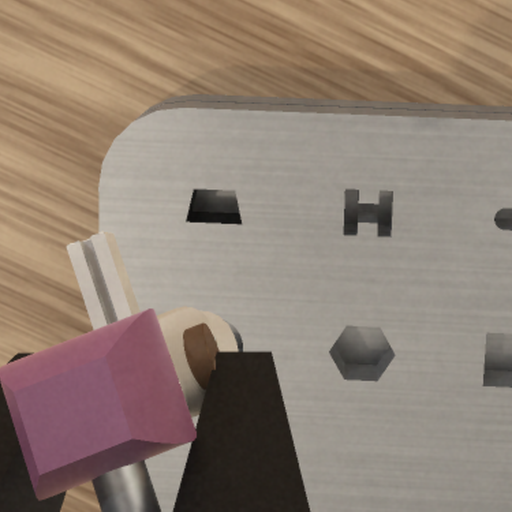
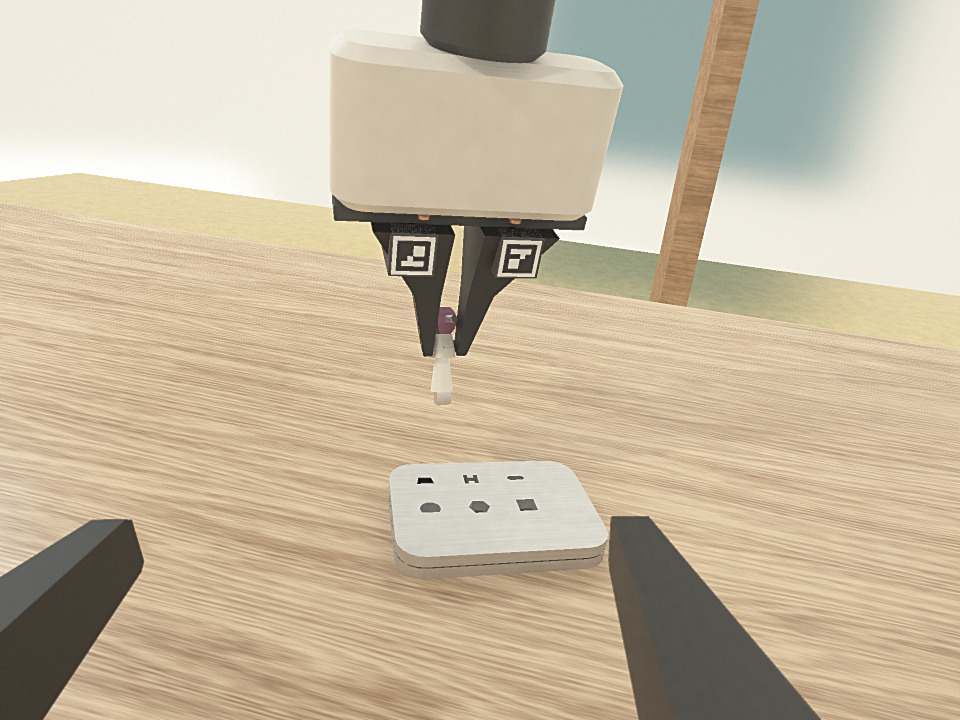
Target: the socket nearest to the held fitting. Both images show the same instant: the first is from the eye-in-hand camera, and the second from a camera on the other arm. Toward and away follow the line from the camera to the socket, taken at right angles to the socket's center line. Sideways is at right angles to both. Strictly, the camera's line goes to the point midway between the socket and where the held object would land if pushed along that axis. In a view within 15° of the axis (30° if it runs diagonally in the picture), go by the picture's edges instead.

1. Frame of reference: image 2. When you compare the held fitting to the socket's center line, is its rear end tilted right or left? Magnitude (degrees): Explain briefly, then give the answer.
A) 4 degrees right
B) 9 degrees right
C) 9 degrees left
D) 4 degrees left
Leading end at (441, 404)
30 mm back along its center line: (442, 336)
If it were straight, that would be at (446, 341)
The difference has a component of 4.7 px left
At about 2.32 px/mm, that's 4.7 / 2.32 = 2.0 mm
Its rear end leans asin(2.0 / 30) = 4° that way, so its leading end points right
So: D
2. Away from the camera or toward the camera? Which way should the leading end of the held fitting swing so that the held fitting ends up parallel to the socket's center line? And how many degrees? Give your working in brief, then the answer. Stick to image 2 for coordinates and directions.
If it were straight, the held fitting would be seen about 62° from end-on
It's seen about 82° from end-on
Its rear end leans 82 - 62 = 20° away from the camera, so its leading end points toward the camera
So: away, 20 degrees
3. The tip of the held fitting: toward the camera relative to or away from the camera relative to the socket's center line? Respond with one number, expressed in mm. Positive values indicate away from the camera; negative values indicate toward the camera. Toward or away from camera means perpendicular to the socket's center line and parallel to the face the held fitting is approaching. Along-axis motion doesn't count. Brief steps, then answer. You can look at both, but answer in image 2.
Image 2: leading end at (441, 404), socket at (425, 480)
Image 1: leading end at (196, 352), socket at (214, 206)
Let g be the gap along the axis, d the offset away from image 2's camera, and s the offset to the right in image 2
s ≈ 4.9 mm
In image 2 it looks 33.3 mm out along the axis: 0.82 g + 0.57 d - 0.01 s = 33.3
In image 1 it looks 13.8 mm out along the axis: 0.32 g - 0.91 d - 0.27 s = 13.8
Solving: g = 42.0 mm, d = -1.9 mm
So: -1.9
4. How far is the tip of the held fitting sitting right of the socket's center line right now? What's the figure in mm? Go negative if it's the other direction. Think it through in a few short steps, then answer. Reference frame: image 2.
Leading end at (441, 404), socket at (425, 480)
Gap along the axis ≈ 41.8 mm
Pushed straight in, it lands at (435, 483)
Its miss has a component of 10.3 px right
Scale that way ≈ 2.13 px/mm
Offset = 10.3 / 2.13 = 4.8 mm
So: +4.8
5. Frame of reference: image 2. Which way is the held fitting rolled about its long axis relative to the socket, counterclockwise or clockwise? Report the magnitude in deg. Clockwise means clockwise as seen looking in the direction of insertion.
counterclockwise, 24 degrees
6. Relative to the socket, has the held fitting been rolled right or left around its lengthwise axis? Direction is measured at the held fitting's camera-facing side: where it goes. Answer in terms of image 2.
right
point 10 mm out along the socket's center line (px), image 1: (203, 227)
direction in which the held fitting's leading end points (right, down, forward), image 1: [0.04, 0.17, 0.98]
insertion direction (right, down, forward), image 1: [0.04, -0.18, 0.98]
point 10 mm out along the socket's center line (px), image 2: (426, 462)
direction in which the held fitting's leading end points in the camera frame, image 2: [-0.01, 1.00, 0.06]
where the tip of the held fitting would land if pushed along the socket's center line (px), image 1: (244, 226)
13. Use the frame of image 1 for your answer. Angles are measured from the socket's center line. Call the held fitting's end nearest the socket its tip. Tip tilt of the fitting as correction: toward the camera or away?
As correction, the tip should be tilted 19° toward the camera.
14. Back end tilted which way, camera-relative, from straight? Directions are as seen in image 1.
Toward the camera.
